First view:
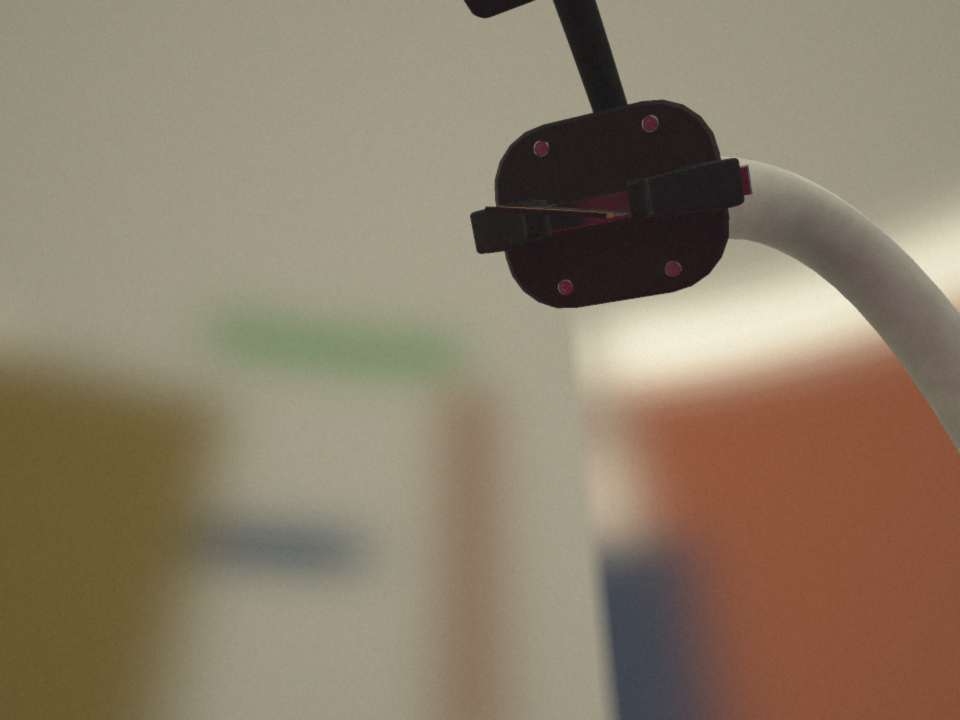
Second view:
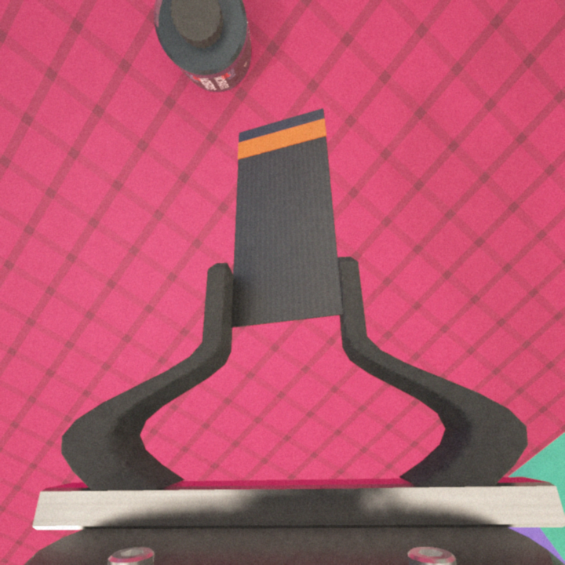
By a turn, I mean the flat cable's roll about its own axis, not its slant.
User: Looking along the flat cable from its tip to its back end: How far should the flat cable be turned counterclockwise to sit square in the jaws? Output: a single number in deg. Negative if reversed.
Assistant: 14
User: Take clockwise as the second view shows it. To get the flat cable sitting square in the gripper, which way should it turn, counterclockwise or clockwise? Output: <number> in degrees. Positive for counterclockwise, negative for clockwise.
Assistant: -14
